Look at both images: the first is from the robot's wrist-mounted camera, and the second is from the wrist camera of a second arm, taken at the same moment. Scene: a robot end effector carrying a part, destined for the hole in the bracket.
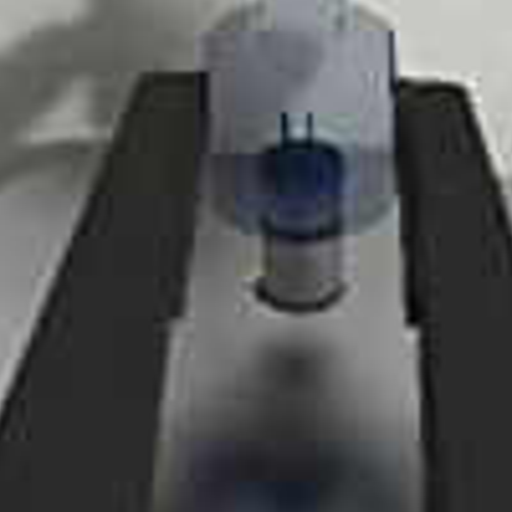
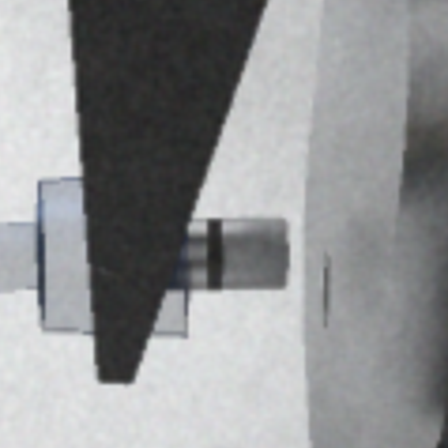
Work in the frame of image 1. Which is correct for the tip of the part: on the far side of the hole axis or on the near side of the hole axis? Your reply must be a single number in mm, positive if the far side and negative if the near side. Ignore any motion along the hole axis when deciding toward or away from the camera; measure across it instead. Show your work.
Image 1: leading end at (301, 281), hole at (298, 285)
Image 2: leading end at (285, 253), hole at (325, 292)
Let g be the gap along the axis, d the offset away from image 1's camera, and s the offset to the right in image 1
s ≈ 0.3 mm
In image 1 it looks 0.4 mm out along the axis: 0.8 g + 0.6 d = 0.4
In image 2 it looks -4.3 mm across the axis (down is positive): 0.69 d - 0.72 s = -4.3
Solving: g = 4.9 mm, d = -5.9 mm
=> -5.9

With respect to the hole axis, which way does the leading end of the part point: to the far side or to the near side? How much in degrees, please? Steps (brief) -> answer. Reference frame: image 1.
If it were straight, the part would be seen about 53° from end-on
It's seen about 53° from end-on
Its back end leans 53 - 53 = 0°
=> 0 degrees
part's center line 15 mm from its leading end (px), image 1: (301, 153)
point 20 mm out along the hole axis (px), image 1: (305, 121)
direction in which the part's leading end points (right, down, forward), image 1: [-0.02, 0.88, 0.47]
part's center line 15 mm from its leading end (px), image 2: (153, 254)
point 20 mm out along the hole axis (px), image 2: (152, 289)
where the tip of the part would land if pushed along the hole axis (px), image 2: (329, 254)
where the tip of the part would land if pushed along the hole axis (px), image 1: (300, 320)
